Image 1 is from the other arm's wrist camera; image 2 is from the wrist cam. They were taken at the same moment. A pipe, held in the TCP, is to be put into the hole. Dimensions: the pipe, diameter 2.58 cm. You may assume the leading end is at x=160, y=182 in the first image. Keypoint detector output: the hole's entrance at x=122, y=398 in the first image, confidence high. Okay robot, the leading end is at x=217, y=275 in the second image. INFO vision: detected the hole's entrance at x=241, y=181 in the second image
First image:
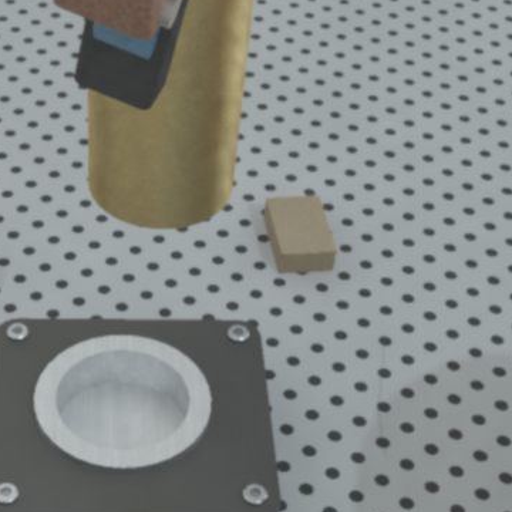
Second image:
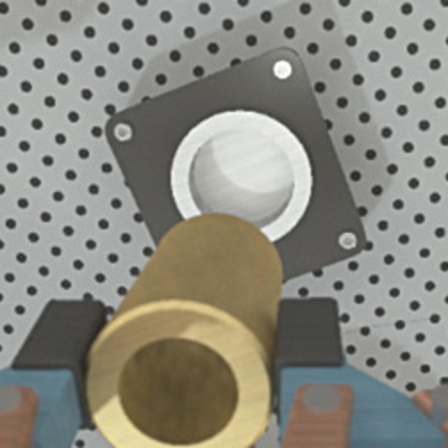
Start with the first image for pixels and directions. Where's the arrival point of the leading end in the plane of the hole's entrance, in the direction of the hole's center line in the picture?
x=148, y=406
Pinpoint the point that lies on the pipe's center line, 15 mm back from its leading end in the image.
x=164, y=110
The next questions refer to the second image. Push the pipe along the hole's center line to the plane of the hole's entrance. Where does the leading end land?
x=241, y=202
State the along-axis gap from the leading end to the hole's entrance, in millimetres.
60.7 mm
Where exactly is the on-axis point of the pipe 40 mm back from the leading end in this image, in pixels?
x=185, y=371
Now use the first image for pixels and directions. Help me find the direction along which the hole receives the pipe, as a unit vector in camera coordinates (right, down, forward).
[-0.02, 0.65, 0.76]
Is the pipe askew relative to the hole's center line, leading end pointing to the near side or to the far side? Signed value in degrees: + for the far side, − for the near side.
0
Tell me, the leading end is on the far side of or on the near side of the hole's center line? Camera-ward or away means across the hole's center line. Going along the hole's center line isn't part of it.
near side
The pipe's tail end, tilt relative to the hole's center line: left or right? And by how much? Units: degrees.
0°
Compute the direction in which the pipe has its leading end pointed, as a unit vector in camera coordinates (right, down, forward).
[-0.02, 0.65, 0.76]
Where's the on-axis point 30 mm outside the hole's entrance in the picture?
x=125, y=298
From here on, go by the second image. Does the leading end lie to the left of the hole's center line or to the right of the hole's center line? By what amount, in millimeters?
left, 0.1 mm
